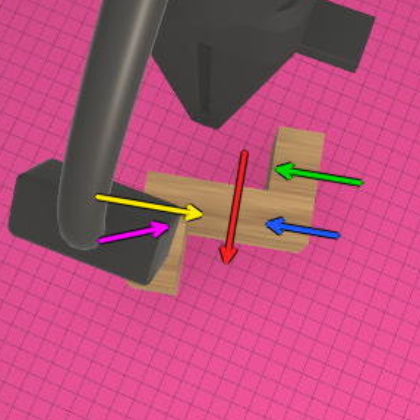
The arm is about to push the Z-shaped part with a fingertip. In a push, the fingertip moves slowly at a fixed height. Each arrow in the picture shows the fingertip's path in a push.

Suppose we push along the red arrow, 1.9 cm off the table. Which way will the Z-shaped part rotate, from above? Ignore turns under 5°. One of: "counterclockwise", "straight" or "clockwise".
clockwise
